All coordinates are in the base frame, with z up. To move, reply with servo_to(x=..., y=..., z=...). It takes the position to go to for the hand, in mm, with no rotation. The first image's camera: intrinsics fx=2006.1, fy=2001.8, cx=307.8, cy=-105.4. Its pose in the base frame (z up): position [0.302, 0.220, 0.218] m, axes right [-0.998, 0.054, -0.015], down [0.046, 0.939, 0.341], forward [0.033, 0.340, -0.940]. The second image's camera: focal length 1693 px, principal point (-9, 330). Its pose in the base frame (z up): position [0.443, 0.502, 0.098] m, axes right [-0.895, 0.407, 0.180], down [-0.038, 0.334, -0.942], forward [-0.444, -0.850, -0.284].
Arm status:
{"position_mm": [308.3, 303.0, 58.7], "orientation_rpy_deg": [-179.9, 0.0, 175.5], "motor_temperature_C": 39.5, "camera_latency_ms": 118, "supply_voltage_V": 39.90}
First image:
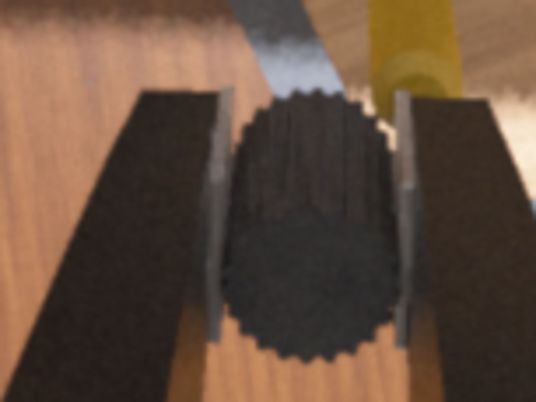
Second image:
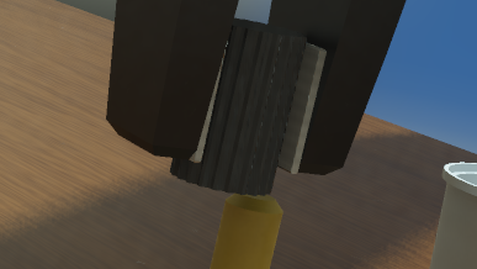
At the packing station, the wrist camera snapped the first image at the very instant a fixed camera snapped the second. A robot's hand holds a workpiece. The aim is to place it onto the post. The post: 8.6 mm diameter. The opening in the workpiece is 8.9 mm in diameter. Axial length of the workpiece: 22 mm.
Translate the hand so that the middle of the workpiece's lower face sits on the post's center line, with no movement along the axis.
servo_to(x=298.6, y=298.8, z=58.7)
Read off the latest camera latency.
118 ms
